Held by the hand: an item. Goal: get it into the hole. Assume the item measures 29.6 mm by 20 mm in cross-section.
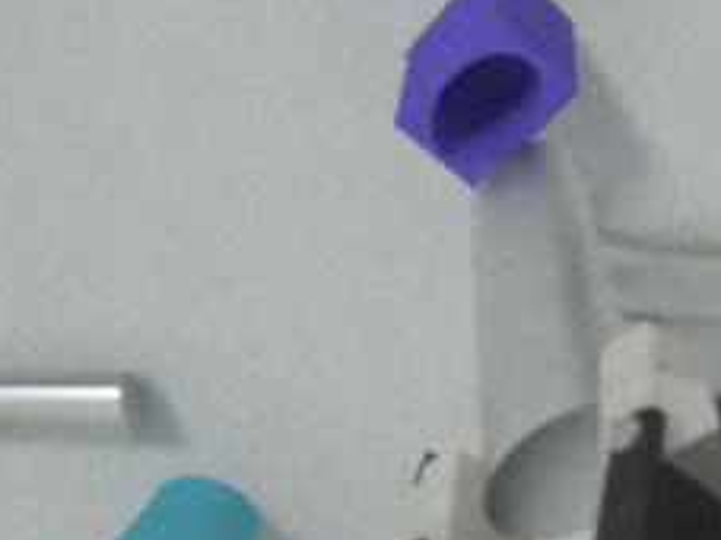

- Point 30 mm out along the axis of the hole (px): [481, 171]
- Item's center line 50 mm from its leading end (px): [540, 299]
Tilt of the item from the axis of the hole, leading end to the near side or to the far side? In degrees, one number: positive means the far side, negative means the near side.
8
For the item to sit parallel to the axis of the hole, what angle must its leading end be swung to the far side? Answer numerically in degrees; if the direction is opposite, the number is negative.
-8
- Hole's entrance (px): [485, 109]
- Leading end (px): [522, 193]
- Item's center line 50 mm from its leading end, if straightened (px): [522, 329]
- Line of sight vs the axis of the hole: 26°
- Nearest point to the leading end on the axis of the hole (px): [481, 162]
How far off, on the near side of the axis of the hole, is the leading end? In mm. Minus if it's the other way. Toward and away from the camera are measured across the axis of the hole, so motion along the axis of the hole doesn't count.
-7.7
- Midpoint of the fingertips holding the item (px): [566, 429]
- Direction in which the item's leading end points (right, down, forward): [-0.05, -0.59, 0.81]
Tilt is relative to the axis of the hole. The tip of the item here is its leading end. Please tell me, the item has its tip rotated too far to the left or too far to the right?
Too far to the left.
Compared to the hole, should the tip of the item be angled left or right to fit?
Right.
